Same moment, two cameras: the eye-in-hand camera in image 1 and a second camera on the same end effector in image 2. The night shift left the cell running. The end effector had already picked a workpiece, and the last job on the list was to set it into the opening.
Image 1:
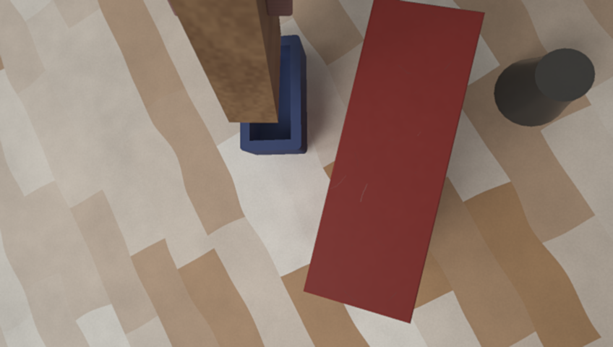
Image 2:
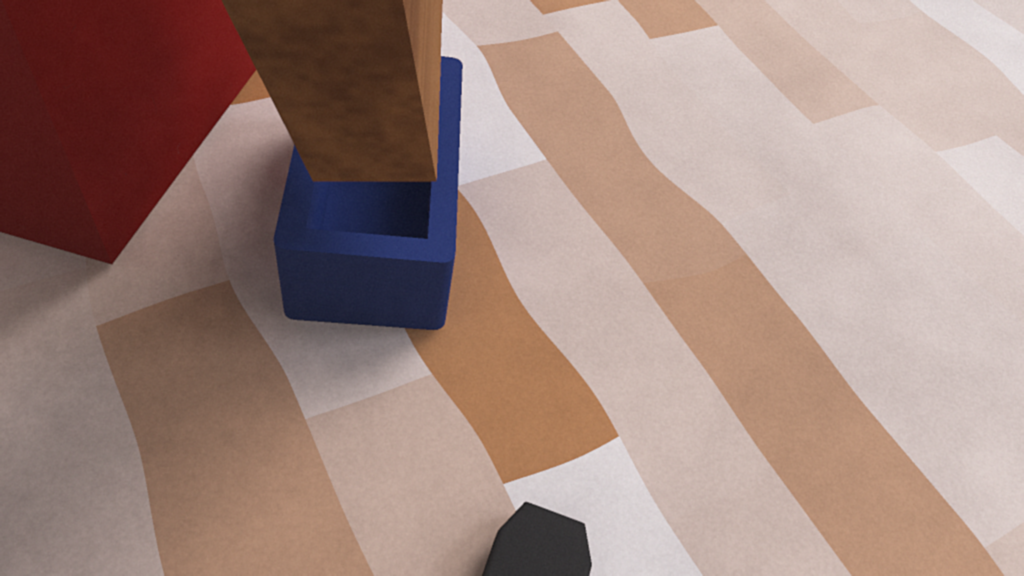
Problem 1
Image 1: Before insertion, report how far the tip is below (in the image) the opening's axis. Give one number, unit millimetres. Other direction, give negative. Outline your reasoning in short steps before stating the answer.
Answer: Tip at [256, 76], opening at [269, 93]
Gap along the axis ≈ 18.2 mm
Pushed straight in, it lands at [268, 90]
Its miss has a component of 2.8 px toward the top of the picture
Scale that way ≈ 2.09 px/mm
Offset = 2.8 / 2.09 = 1.3 mm
Final answer: -1.3
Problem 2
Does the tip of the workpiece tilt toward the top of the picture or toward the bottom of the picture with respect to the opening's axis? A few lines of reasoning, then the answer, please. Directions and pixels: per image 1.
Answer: Tip at [256, 76]
30 mm back along its center line: [242, 18]
If it were straight, that would be at [227, 43]
The difference has a component of 26.8 px toward the top of the picture
At about 3.05 px/mm, that's 26.8 / 3.05 = 8.8 mm
Its back end leans asin(8.8 / 30) = 17° that way, so its tip points toward the bottom of the picture
Final answer: down
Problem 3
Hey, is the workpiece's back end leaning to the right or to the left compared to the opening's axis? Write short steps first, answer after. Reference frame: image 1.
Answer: Tip at [256, 76]
30 mm back along its center line: [242, 18]
If it were straight, that would be at [227, 43]
The difference has a component of 12.7 px to the right
At about 2.98 px/mm, that's 12.7 / 2.98 = 4.3 mm
Its back end leans asin(4.3 / 30) = 8° that way, so its tip points to the left
Final answer: right
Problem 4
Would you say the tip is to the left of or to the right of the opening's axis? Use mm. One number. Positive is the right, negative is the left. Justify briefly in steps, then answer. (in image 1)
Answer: Tip at [256, 76], opening at [269, 93]
Gap along the axis ≈ 18.2 mm
Pushed straight in, it lands at [268, 90]
Its miss has a component of 1.0 px to the left
Scale that way ≈ 2.05 px/mm
Offset = 1.0 / 2.05 = 0.5 mm
Final answer: -0.5
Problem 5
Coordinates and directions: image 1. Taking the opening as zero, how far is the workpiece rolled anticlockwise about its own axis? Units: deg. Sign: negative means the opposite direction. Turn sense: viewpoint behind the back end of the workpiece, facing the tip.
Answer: 1
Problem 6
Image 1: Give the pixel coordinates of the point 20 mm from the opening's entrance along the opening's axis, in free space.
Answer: [256, 78]
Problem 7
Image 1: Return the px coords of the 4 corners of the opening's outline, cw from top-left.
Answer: [249, 48], [290, 44], [290, 139], [249, 140]
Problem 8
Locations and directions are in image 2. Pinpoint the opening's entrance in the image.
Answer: [379, 141]
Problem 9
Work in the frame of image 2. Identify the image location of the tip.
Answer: [383, 64]
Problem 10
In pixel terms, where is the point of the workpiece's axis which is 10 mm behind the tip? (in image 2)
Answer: [373, 24]
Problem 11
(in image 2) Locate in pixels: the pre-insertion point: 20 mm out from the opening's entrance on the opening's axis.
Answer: [381, 49]
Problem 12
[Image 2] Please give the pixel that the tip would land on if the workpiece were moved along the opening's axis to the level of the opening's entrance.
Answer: [381, 146]
